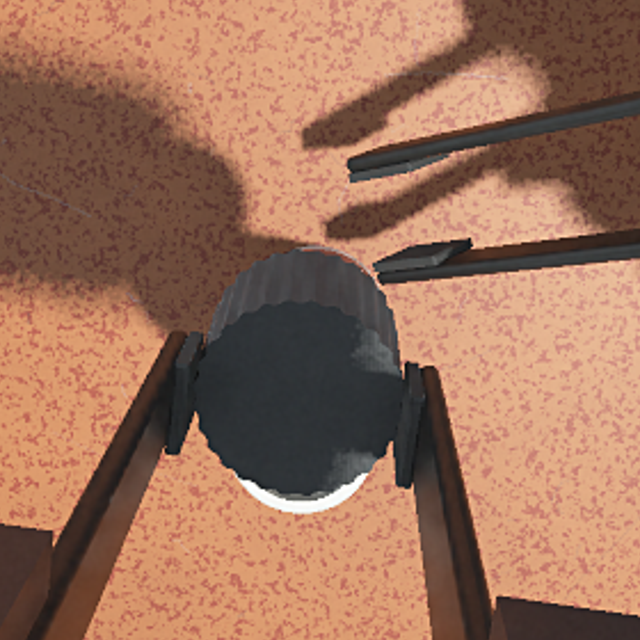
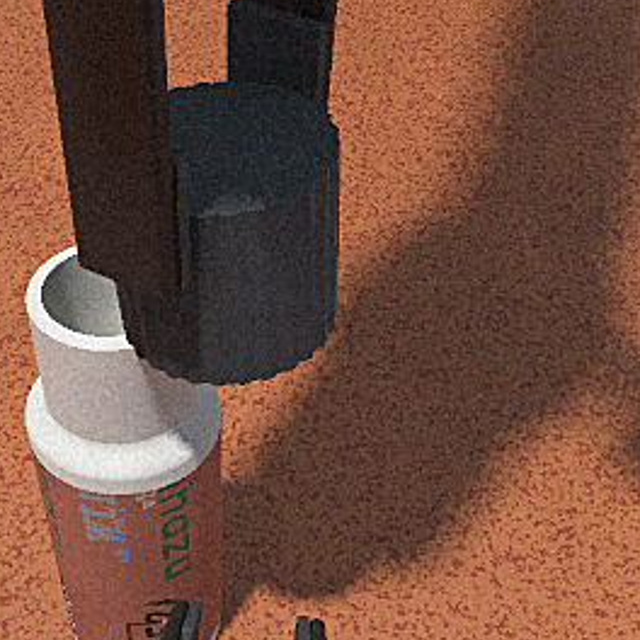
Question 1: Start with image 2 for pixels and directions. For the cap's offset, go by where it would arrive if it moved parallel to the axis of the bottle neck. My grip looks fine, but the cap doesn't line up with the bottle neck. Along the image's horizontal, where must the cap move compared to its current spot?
To the left of it.
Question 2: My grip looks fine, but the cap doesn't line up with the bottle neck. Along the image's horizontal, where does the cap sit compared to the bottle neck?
To the right of it.
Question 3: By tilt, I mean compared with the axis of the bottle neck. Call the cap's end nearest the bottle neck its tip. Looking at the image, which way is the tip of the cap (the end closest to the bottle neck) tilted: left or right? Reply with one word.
right
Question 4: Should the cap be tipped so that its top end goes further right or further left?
right
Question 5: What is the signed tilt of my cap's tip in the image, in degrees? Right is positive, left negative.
4°
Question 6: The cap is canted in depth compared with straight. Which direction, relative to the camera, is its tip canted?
Toward the camera
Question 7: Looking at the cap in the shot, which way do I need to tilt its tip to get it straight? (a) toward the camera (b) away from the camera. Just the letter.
b
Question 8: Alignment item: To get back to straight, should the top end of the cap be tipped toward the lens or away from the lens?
The top end should be tipped 2° toward the lens.
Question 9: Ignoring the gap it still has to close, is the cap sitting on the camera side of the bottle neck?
Yes
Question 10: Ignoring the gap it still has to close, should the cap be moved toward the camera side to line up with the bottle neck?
No
